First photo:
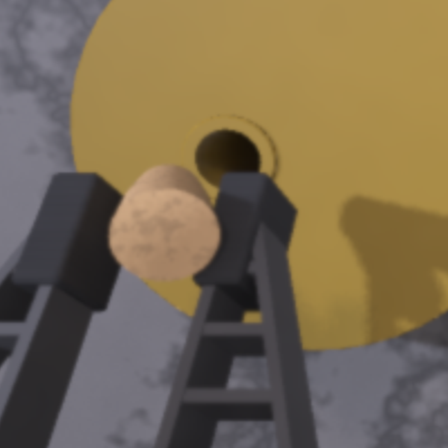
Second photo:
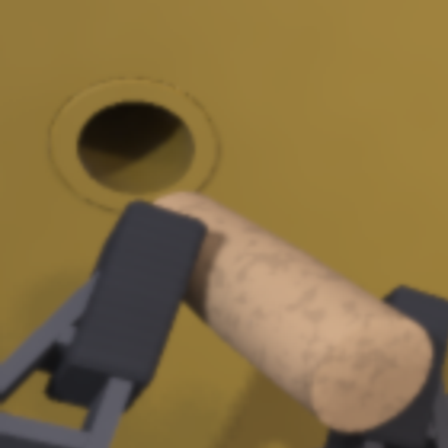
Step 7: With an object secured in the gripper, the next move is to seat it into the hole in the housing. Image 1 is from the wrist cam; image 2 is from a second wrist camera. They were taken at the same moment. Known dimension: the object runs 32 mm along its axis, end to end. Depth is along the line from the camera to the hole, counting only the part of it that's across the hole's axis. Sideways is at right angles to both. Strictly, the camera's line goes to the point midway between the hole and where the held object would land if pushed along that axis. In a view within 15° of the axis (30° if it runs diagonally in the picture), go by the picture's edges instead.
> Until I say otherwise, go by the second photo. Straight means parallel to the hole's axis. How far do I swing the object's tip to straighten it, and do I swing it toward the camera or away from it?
14°, away from the camera
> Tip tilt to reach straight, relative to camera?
14° away from the camera.
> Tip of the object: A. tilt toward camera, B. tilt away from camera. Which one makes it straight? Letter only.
B
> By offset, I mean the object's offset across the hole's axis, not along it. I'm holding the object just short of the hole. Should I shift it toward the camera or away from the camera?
I should shift it toward the camera.
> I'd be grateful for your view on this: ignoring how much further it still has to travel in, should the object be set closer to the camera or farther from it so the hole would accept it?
closer
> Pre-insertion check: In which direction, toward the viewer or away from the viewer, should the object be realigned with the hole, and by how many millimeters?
Toward the viewer, 0.7 mm
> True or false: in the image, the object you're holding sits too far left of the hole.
True
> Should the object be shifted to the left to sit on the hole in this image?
No
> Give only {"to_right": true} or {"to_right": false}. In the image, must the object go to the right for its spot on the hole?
{"to_right": true}
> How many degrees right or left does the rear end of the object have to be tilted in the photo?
14° left.
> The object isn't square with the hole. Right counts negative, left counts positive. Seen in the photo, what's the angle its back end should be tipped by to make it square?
14°
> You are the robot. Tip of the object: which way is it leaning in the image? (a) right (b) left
b
